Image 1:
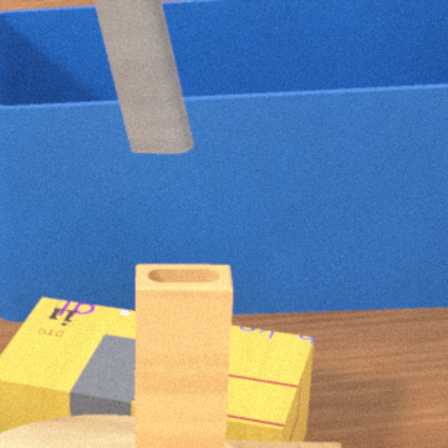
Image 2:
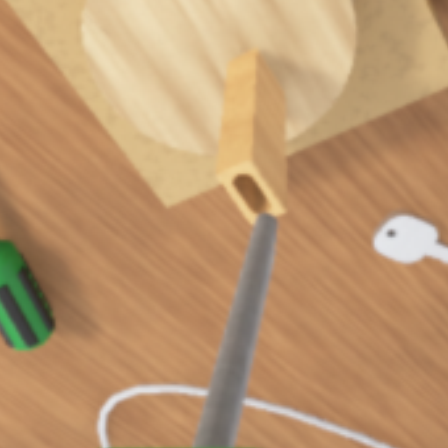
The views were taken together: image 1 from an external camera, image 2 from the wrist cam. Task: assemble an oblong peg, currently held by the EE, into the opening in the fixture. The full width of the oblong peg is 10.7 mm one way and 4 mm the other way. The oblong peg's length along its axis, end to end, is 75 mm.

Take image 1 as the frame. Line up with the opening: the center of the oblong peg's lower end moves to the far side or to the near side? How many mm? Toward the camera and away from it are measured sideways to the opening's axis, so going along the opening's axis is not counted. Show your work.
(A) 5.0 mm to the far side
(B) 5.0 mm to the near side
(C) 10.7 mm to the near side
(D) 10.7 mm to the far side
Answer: Image 1: tip at (162, 147), opening at (183, 275)
Image 2: tip at (264, 239), opening at (252, 194)
Let g be the gap along the axis, d the offset away from image 1's camera, and s the offset to the right in image 1
s ≈ -3.7 mm
In image 1 it looks 19.7 mm out along the axis: 0.88 g + 0.48 d = 19.7
In image 2 it looks 2.5 mm across the axis (right is positive): 0.87 d + 0.49 s = 2.5
Solving: g = 19.7 mm, d = 5.0 mm
Final answer: B

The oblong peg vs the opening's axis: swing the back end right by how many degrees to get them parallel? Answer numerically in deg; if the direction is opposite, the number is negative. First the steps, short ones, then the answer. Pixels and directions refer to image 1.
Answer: Tip at (162, 147)
20 mm back along its center line: (133, 25)
If it were straight, that would be at (164, 21)
The difference has a component of 31.2 px left
At about 6.89 px/mm, that's 31.2 / 6.89 = 4.5 mm
Its back end leans asin(4.5 / 20) = 13° that way, so its tip points right
Final answer: 13

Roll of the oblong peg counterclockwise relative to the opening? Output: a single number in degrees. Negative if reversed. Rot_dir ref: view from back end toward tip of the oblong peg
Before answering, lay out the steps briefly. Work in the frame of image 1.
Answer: Across its tip, its midline runs from (133, 146) to (191, 148)
Matched to the opening, that would run from (128, 155) to (196, 139)
So it's rolled about 33° clockwise
Final answer: -33
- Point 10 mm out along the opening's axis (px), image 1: (185, 218)
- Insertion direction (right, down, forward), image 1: [0.08, 0.87, 0.49]
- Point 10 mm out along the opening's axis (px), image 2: (250, 227)
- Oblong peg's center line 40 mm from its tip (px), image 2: (226, 396)
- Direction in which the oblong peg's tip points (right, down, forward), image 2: [0.21, -0.37, 0.90]
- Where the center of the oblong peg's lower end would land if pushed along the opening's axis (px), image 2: (265, 172)
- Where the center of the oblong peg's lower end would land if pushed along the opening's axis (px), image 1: (160, 260)

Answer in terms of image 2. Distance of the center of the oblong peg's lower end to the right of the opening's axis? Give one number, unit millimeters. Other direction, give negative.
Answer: 2.6

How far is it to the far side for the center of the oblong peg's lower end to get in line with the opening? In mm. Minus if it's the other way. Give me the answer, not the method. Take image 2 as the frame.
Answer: 5.6
